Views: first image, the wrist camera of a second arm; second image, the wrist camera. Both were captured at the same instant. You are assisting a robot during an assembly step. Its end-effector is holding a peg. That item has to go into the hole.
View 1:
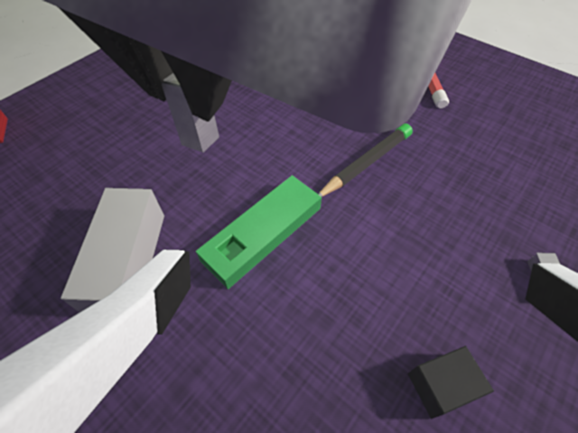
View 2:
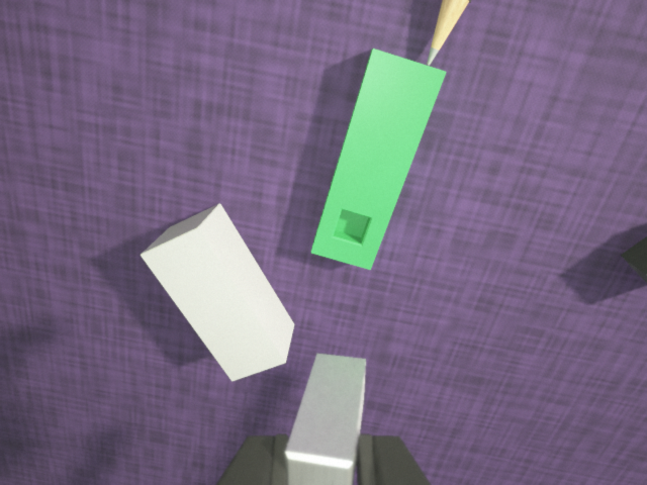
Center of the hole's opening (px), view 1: (231, 247)
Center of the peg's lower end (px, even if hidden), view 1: (200, 142)
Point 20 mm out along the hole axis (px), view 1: (225, 227)
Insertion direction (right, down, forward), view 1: [0.00, 0.56, 0.83]
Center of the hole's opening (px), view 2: (351, 227)
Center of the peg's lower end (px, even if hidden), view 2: (341, 374)
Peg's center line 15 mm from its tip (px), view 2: (329, 431)
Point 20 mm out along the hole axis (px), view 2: (350, 251)
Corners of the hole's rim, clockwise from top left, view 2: (341, 210), (370, 218), (361, 244), (333, 236)
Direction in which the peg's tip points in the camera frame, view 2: [0.17, -0.33, 0.93]
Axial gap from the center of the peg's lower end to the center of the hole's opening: 76.2 mm
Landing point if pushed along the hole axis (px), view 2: (348, 228)
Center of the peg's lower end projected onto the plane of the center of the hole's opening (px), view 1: (228, 246)

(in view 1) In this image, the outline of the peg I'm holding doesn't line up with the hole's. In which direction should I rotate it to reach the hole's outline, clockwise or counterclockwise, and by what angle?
Clockwise, 16°.

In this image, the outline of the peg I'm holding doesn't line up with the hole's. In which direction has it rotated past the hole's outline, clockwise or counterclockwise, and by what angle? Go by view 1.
Counterclockwise, 16°.

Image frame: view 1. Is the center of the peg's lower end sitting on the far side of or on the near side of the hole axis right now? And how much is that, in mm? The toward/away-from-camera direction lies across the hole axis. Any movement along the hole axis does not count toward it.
0.7 mm to the far side

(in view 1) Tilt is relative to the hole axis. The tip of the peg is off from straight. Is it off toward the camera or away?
toward

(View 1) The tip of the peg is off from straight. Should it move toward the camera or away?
away

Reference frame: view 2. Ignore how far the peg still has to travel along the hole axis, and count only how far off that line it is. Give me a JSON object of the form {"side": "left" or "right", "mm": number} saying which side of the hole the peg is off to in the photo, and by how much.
{"side": "left", "mm": 1.2}

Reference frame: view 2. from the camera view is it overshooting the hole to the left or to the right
to the left
